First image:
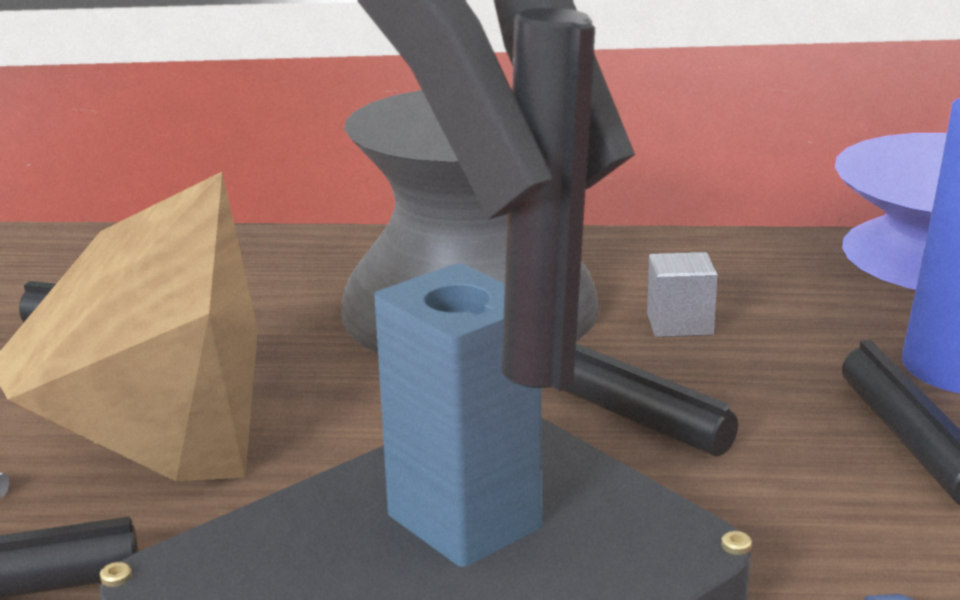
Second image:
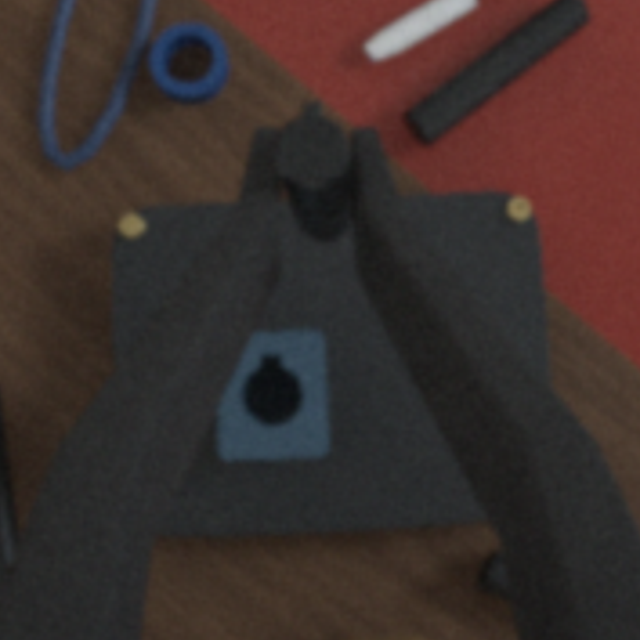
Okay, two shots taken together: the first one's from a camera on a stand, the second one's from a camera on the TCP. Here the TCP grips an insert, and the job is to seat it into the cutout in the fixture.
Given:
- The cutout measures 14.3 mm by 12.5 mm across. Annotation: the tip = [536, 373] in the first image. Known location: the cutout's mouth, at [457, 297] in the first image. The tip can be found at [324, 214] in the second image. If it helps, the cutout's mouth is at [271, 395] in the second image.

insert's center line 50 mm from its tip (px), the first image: [550, 76]
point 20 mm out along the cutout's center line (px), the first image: [453, 199]
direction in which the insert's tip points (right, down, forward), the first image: [-0.03, 0.92, 0.40]
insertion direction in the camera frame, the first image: [0.02, 0.90, 0.43]
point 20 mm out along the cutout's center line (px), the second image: [269, 395]
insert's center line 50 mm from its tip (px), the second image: [313, 163]
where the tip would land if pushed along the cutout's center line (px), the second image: [323, 216]
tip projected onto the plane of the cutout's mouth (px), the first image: [536, 387]
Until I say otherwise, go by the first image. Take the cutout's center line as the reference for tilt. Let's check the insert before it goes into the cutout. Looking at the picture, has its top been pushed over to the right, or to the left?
Right
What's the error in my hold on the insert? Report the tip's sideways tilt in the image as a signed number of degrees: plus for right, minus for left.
-3°
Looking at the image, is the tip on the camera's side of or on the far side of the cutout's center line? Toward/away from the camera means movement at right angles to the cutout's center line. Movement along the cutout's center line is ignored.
camera's side
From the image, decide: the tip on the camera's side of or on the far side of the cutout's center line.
camera's side
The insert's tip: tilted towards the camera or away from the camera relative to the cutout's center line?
towards
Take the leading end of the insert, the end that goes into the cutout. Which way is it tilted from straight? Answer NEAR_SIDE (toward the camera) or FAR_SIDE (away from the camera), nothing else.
NEAR_SIDE
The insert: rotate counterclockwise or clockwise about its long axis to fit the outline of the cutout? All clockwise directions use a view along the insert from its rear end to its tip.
counterclockwise
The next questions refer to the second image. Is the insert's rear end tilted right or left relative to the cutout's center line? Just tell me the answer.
left
